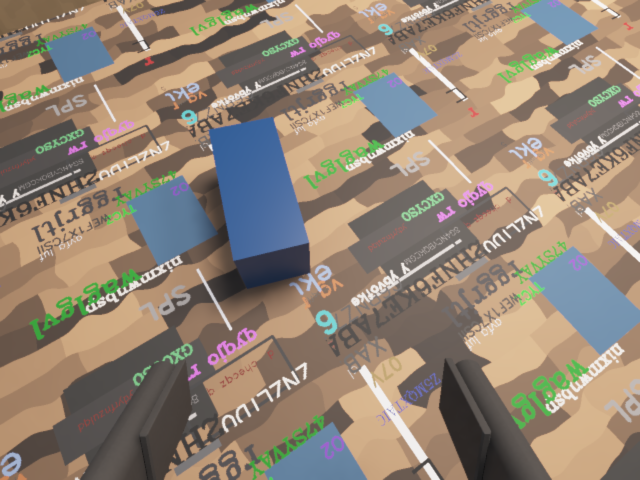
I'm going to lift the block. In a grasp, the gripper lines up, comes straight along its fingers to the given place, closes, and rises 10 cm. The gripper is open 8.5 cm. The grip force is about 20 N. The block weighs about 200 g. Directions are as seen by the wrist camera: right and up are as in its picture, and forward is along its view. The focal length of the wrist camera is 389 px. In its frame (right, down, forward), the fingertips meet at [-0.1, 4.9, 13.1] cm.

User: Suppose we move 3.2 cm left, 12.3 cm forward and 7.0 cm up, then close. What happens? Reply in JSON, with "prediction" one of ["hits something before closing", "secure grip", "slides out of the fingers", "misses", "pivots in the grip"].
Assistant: {"prediction": "secure grip"}

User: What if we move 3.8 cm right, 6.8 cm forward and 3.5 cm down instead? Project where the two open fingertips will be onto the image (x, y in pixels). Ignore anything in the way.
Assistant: [307, 403] and [473, 402]

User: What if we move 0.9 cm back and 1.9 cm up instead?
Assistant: [180, 335] and [449, 333]

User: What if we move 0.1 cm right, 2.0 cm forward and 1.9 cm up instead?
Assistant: [209, 316] and [428, 315]

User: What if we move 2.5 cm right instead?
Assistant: [265, 384] and [516, 382]
